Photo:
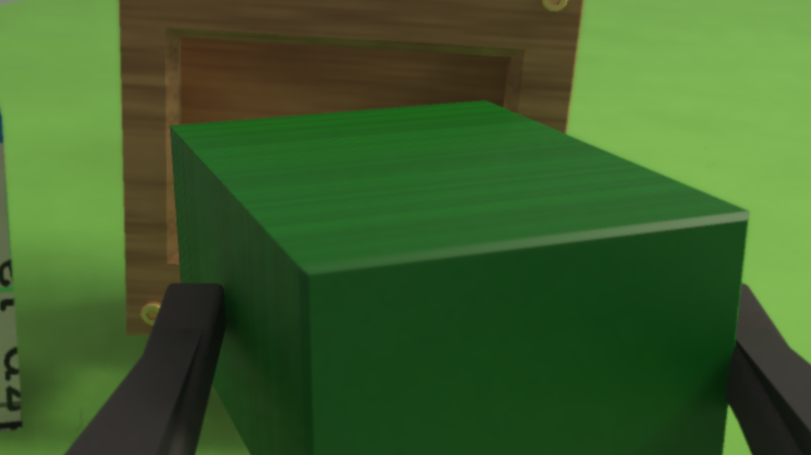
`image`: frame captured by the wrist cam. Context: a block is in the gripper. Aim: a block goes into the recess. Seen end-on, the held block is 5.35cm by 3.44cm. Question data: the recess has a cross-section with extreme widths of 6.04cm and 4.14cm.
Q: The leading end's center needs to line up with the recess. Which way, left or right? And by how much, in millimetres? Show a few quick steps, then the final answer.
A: Leading end at (335, 213), recess at (339, 160)
Gap along the axis ≈ 24.8 mm
Pushed straight in, it lands at (338, 169)
Its miss has a component of 0.1 px left
Scale that way ≈ 5.36 px/mm
Offset = 0.1 / 5.36 = 0.0 mm
=> 0.0 mm

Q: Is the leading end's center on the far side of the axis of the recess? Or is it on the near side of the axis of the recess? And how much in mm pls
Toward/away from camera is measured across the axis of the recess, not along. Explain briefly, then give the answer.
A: Leading end at (335, 213), recess at (339, 160)
Gap along the axis ≈ 24.8 mm
Pushed straight in, it lands at (338, 169)
Its miss has a component of 9.6 px to the far side
Scale that way ≈ 5.15 px/mm
Offset = 9.6 / 5.15 = 1.9 mm
=> Far side, 1.9 mm

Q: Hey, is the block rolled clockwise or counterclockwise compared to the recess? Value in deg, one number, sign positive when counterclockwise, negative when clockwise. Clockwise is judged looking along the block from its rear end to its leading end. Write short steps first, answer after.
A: Across its leading end, its midline runs from (333, 116) to (337, 305)
Matched to the recess, that would run from (339, 115) to (331, 305)
So it's rolled about 3° counterclockwise
=> 3

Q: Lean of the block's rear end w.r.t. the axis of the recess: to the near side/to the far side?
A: Near side

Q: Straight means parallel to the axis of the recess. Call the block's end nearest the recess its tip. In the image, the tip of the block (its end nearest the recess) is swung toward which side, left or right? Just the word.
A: left

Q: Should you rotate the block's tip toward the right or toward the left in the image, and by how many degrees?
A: Toward the right, 19°
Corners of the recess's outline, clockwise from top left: (176, 39), (512, 59), (489, 271), (177, 254)
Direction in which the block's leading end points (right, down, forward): [-0.34, -0.32, 0.89]
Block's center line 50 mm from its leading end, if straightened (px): (325, 342)
